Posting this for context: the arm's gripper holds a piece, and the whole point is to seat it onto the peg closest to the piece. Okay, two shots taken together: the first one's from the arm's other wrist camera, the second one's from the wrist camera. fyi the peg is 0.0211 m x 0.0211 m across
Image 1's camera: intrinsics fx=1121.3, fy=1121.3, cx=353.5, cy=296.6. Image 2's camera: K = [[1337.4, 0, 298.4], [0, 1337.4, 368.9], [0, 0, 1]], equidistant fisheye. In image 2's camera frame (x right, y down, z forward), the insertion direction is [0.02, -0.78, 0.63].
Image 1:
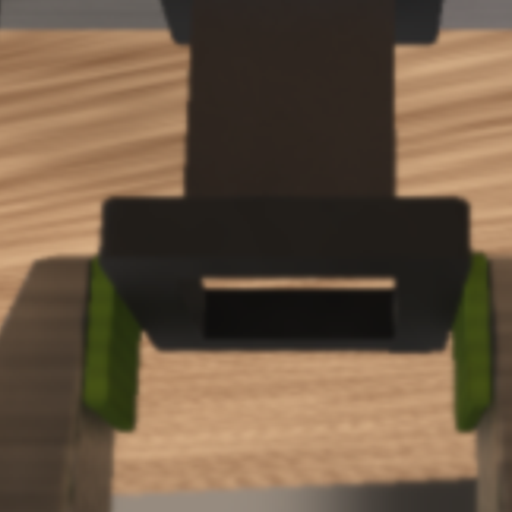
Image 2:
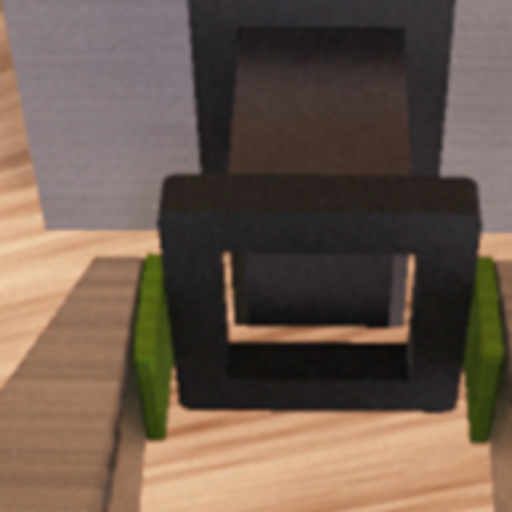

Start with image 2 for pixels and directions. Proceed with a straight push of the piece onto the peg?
Yes. It's lined up and straight, so guide it straight on.
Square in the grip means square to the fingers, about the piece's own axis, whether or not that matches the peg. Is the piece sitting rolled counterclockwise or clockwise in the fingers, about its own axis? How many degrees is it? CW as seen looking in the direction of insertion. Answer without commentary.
0°
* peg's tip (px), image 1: [294, 255]
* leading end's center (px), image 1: [294, 256]
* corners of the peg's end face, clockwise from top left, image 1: [204, 226], [376, 226], [373, 280], [223, 280]
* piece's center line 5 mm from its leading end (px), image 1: [293, 301]
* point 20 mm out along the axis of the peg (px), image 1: [291, 441]
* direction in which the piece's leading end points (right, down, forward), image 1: [0.00, -0.95, 0.30]
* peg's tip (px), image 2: [319, 280]
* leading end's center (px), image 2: [319, 281]
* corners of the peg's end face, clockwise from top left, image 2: [243, 227], [395, 229], [388, 328], [248, 327]
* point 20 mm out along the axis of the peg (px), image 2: [318, 416]
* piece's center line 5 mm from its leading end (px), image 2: [318, 313]
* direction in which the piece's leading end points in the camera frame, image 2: [0.02, -0.78, 0.63]
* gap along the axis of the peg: 0 mm
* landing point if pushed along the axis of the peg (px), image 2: [319, 280]
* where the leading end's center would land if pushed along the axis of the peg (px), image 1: [294, 255]
